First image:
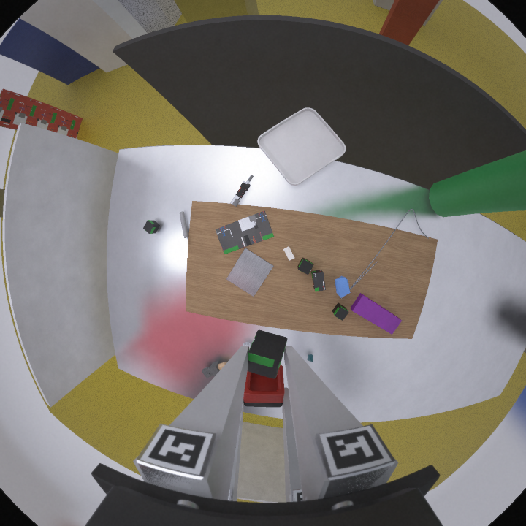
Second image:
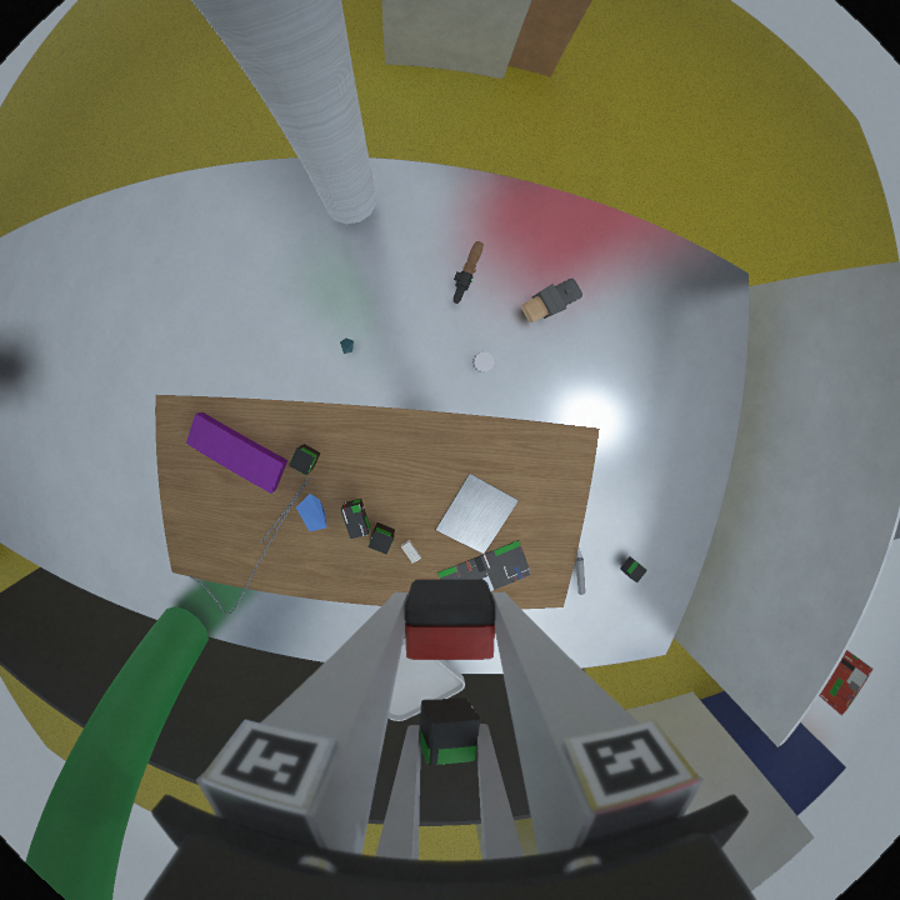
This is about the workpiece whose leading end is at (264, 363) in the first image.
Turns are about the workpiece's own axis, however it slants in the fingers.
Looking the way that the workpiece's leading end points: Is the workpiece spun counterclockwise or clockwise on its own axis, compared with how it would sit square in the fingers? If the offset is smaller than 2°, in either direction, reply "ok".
Clockwise
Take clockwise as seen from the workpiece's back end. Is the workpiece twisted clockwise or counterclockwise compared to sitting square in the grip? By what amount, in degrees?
15.4° clockwise
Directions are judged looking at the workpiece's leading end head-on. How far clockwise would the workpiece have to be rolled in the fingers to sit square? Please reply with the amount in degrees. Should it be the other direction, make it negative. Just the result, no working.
15.4
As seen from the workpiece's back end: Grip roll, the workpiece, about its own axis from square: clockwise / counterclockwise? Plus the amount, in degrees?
15.4° clockwise
